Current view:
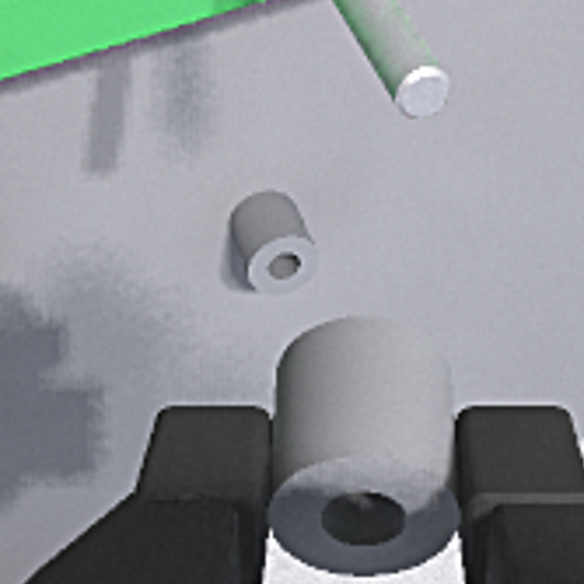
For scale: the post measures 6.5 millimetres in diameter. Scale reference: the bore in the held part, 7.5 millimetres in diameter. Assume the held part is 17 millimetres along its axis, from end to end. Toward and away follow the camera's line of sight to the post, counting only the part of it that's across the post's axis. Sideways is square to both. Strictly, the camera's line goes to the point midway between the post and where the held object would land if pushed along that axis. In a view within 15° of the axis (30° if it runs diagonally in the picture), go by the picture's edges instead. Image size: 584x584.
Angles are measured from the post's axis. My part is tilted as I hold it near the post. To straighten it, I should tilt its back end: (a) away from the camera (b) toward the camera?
a
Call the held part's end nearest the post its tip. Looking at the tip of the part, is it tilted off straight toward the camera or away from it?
Away
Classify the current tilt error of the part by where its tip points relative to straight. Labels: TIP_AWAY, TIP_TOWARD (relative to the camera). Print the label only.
TIP_AWAY
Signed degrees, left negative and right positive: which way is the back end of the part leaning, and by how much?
-17.0°
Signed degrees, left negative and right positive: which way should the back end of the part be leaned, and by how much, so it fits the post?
+17.0°
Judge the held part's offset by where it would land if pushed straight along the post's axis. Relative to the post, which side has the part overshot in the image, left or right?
Left
